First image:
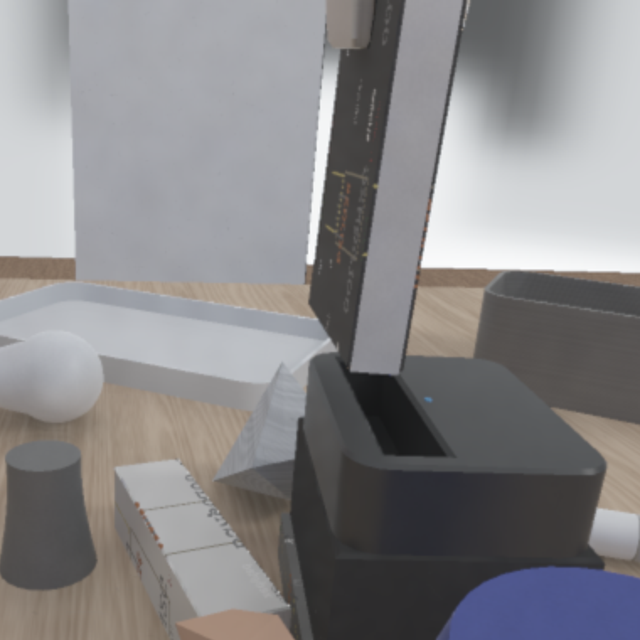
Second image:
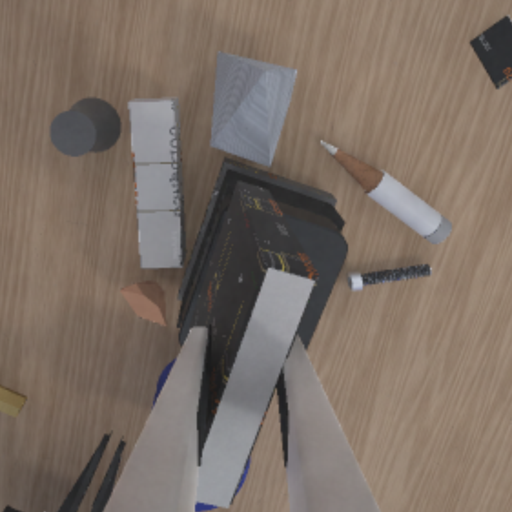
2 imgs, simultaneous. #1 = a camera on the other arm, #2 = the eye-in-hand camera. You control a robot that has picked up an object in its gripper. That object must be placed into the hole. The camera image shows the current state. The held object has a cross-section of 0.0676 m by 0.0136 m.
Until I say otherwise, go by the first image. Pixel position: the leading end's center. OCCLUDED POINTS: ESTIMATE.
[348, 336]
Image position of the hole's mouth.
[386, 398]
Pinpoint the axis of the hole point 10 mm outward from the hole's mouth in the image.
[390, 362]
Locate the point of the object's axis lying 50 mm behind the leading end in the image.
[375, 146]
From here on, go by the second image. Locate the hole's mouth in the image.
[233, 286]
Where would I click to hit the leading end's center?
[228, 257]
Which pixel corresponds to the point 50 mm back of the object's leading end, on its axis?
[235, 310]
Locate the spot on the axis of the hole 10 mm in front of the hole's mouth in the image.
[233, 296]
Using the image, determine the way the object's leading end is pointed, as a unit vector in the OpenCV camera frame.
[-0.08, -0.24, 0.97]
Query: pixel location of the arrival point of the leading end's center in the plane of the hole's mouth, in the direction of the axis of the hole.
[228, 248]
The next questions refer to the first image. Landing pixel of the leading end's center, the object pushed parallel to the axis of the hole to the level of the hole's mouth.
[344, 376]
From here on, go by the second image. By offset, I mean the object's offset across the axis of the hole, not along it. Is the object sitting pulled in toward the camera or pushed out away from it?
Pulled in toward the camera, 19.0 mm.
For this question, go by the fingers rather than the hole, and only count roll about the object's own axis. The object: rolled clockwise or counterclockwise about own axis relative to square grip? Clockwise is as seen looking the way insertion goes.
clockwise
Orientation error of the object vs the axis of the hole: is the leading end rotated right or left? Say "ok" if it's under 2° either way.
left
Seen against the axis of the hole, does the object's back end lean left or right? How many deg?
right, 3°
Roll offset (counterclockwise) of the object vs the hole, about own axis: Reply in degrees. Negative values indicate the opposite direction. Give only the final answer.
1
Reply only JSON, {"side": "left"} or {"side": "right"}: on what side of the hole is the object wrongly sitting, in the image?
{"side": "left"}
